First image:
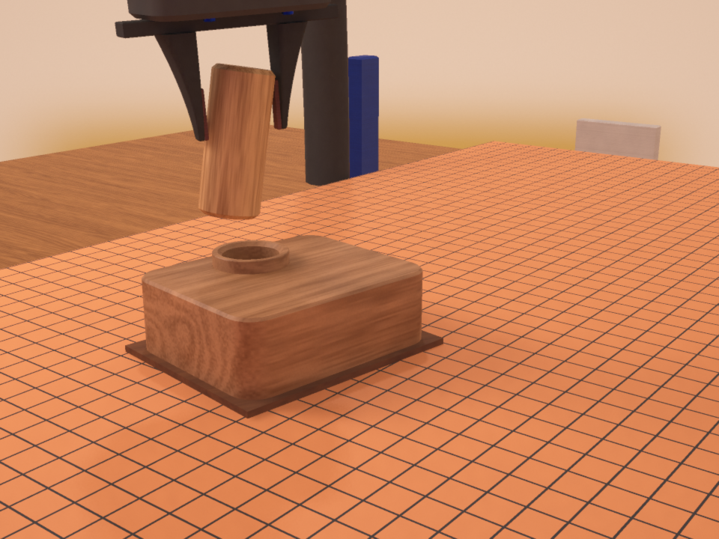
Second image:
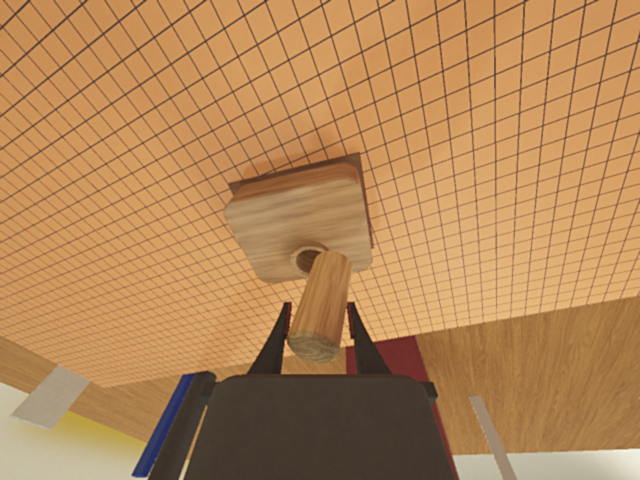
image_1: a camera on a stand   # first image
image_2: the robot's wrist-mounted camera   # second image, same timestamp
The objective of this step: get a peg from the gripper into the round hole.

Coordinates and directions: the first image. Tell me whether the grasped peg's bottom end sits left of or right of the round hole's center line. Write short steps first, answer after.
Tip at (228, 214), round hole at (250, 250)
Gap along the axis ≈ 24.7 mm
Pushed straight in, it lands at (230, 267)
Its miss has a component of 20.4 px left
Scale that way ≈ 2.15 px/mm
Offset = 20.4 / 2.15 = 9.5 mm
Answer: Left

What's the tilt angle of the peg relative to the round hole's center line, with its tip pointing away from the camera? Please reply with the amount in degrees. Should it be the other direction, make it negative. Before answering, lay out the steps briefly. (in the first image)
If it were straight, the peg would be seen about 76° from end-on
It's seen about 80° from end-on
Its back end leans 80 - 76 = 4° away from the camera, so its tip points toward the camera
Answer: -4

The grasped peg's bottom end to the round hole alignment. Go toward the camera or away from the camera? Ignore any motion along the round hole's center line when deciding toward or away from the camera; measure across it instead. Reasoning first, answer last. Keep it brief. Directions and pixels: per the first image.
The first image: tip at (228, 214), round hole at (250, 250)
The second image: tip at (333, 264), round hole at (311, 263)
Let g be the gap along the axis, d the offset away from the first image's camera, and s the offset to the right in the first image
s ≈ -9.5 mm
In the first image it looks 16.3 mm out along the axis: 0.96 g + 0.28 d = 16.3
In the second image it looks -1.4 mm out along the axis: 0.66 g + 0.73 d - 0.19 s = -1.4
Solving: g = 24.8 mm, d = -26.8 mm
Answer: Away

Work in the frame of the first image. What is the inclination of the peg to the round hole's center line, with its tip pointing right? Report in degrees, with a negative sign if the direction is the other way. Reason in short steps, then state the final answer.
Tip at (228, 214)
50 mm back along its center line: (240, 101)
If it were straight, that would be at (223, 101)
The difference has a component of 16.7 px right
At about 2.33 px/mm, that's 16.7 / 2.33 = 7.2 mm
Its back end leans asin(7.2 / 50) = 8° that way, so its tip points left
Answer: -8
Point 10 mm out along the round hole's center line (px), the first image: (249, 230)
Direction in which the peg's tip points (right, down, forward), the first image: [-0.13, 0.97, 0.21]
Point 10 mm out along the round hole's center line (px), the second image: (310, 271)
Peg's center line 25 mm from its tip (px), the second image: (326, 290)
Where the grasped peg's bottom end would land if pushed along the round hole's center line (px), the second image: (333, 244)
